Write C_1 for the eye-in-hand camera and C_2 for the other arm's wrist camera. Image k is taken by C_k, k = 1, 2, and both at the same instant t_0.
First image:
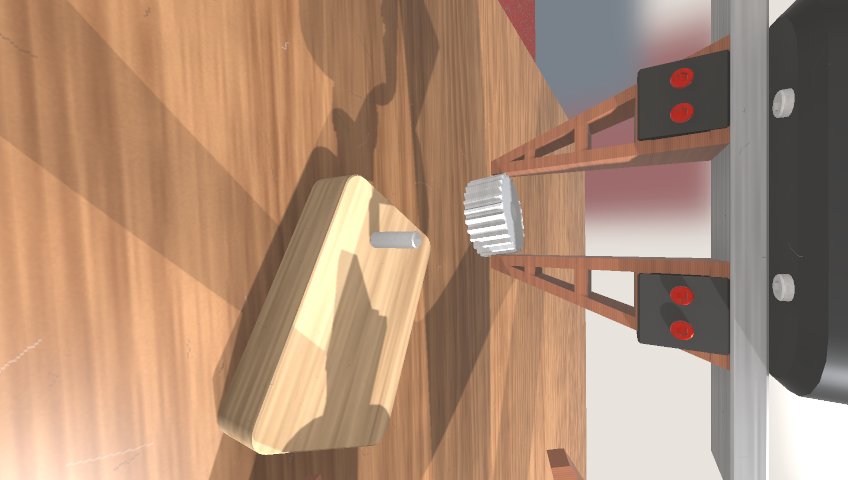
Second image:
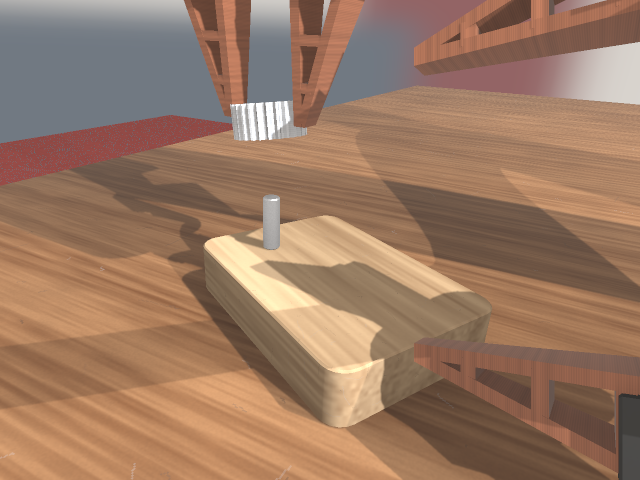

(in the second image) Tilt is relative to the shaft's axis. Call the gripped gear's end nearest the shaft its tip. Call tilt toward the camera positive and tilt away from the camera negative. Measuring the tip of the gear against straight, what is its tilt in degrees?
+7°
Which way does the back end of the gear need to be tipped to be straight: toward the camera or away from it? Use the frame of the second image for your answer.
The back end needs to be tipped toward the camera.
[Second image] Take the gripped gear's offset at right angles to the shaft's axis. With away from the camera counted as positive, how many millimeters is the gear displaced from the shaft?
12 mm
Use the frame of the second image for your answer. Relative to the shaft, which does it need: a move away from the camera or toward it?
toward
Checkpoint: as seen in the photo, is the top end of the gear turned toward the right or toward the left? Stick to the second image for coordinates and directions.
left
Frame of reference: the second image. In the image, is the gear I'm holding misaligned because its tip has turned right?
Yes
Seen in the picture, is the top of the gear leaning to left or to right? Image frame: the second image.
left
